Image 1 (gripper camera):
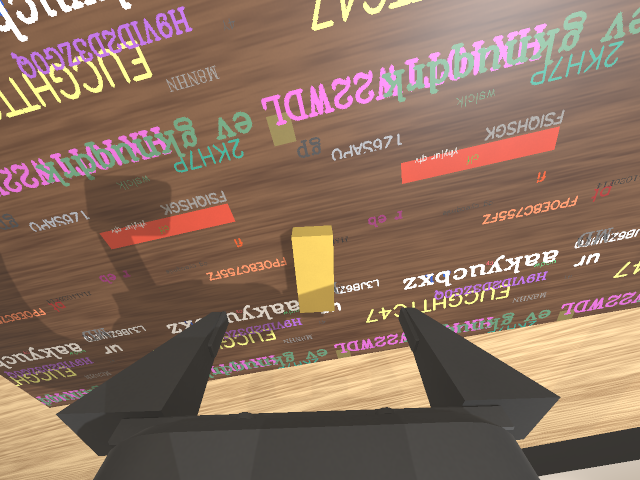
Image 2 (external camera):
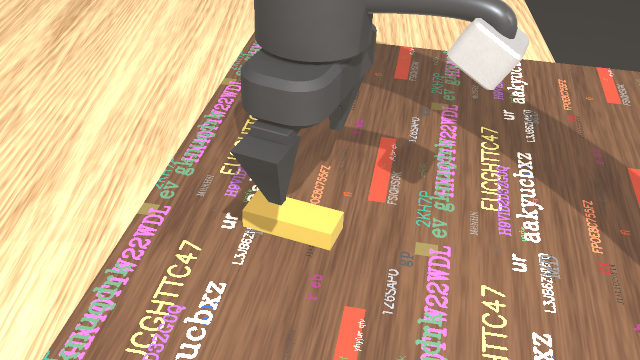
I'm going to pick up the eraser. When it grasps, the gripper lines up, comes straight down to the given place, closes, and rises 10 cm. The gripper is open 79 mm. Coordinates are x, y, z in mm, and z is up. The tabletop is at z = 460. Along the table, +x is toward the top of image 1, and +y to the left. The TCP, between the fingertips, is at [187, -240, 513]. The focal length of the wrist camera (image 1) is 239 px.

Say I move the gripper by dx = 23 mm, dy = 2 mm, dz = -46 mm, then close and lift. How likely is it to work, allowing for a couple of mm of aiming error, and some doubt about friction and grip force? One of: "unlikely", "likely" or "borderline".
borderline

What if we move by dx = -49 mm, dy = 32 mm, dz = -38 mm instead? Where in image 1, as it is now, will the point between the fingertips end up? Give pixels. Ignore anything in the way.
[268, 325]

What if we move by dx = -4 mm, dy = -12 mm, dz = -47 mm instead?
[331, 263]

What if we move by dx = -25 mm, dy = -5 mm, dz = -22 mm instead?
[323, 317]
